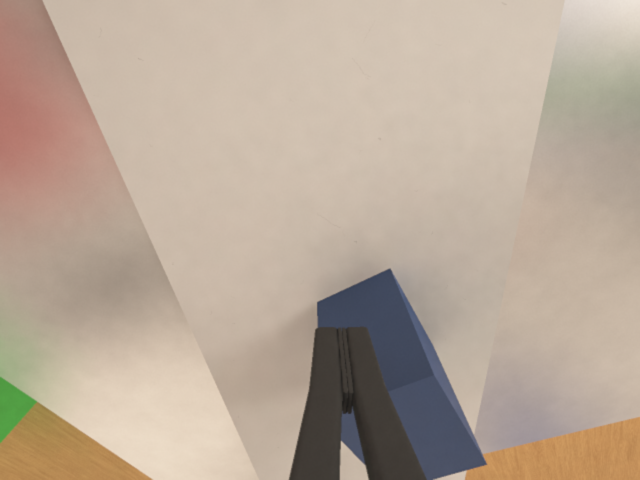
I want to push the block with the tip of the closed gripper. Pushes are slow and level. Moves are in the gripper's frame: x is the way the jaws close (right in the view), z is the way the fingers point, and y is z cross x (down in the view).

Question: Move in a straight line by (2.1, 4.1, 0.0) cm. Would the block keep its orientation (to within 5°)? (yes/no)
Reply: yes

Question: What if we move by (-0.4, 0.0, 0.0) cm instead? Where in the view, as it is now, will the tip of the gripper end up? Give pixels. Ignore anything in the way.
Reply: (331, 337)

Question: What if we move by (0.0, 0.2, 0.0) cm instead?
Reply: (341, 340)

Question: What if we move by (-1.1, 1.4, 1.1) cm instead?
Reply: (316, 342)

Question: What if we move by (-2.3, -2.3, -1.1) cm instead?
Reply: (281, 315)

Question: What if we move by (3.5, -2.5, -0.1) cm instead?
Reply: (431, 292)

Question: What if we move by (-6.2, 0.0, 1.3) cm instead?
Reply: (208, 318)

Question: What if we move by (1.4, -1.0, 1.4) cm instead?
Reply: (369, 298)
